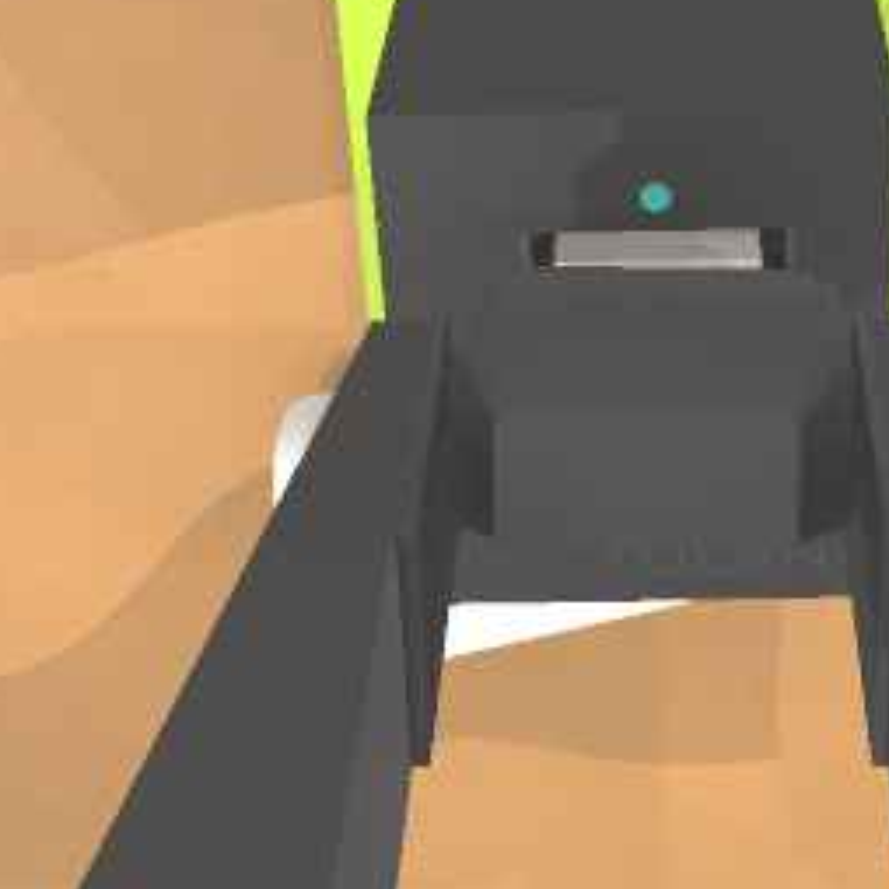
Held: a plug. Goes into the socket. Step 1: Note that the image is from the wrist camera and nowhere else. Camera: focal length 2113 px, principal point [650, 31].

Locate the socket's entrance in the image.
[657, 280]
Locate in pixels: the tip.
[659, 319]
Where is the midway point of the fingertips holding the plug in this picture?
[650, 416]
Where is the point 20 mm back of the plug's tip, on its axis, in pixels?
[651, 418]
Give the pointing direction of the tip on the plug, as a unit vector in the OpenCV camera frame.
[0.03, -0.15, 0.99]
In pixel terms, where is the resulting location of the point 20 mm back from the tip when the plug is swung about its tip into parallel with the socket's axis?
[661, 512]
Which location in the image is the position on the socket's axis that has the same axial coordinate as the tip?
[658, 308]
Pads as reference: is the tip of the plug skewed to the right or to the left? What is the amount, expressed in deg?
2 degrees right
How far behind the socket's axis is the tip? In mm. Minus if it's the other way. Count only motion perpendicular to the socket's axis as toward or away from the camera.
0.9
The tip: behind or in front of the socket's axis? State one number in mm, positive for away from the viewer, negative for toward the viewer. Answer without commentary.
0.9
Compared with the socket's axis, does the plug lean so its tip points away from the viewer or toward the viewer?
Away
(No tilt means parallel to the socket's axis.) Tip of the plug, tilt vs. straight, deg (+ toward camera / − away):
-18°
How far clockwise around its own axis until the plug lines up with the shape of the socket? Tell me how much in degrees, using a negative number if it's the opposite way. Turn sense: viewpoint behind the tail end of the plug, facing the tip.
-1
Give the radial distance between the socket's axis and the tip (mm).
0.9
